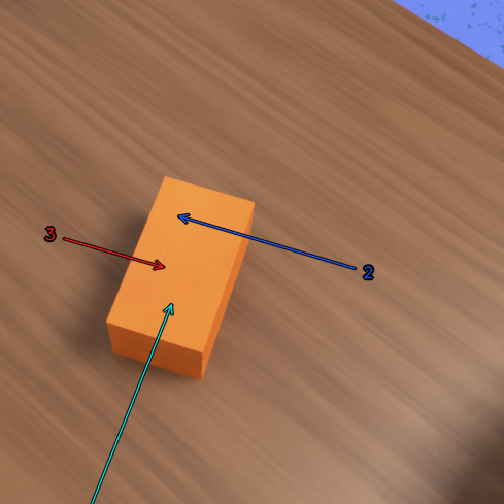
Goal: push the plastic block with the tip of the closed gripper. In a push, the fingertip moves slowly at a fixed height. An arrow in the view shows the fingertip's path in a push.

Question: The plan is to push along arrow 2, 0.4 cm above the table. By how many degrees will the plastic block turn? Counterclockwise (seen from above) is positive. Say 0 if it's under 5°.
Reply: 64
